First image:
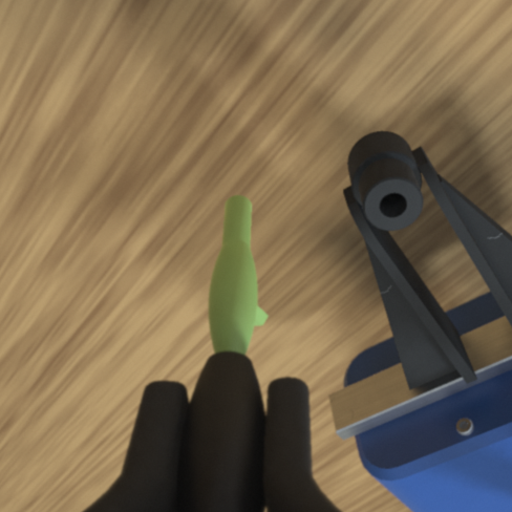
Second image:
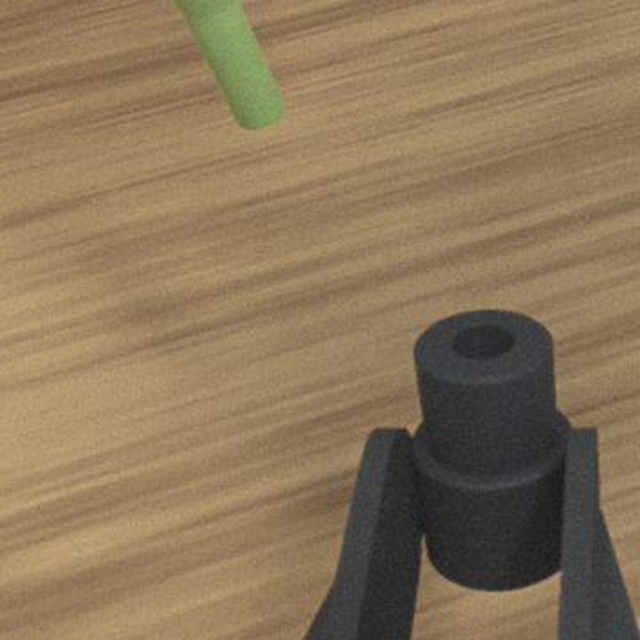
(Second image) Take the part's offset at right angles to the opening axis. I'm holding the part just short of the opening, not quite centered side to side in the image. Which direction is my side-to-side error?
Leftward.
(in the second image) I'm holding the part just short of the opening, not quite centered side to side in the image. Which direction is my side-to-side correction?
Rightward.
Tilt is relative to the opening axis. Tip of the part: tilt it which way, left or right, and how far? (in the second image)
11.4° to the left
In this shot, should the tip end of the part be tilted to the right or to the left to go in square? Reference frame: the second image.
It should be tilted to the left.
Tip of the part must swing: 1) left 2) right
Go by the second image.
1
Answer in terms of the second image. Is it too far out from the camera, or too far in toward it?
Too far out from the camera, 28 mm.
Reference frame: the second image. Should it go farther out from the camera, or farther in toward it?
Farther in toward the camera, 28 mm.
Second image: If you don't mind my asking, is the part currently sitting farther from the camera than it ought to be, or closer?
farther
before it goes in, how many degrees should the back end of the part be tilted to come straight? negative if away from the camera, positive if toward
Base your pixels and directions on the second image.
-12.1°
